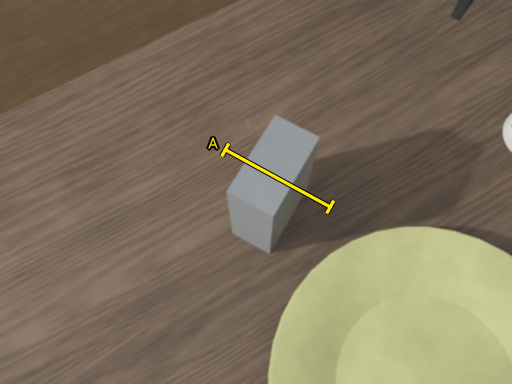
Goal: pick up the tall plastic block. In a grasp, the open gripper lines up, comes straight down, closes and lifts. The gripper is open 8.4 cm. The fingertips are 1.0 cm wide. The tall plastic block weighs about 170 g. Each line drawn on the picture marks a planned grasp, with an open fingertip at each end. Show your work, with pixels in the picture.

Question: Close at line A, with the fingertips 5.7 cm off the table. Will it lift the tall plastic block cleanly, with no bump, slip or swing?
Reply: Open fingertips: (225, 149) and (330, 206)
Way in: clear.
The fingers overlap it by 3.3 cm from their tips.
Width at the pads: 3.2 cm
Once gripped, the pads press on it head-on.
Weight: about 170 g
Center of mass: (272, 189), 0.5 cm horizontally from the middle of where it's gripped
The pads can hold that.
Answer: Yes.
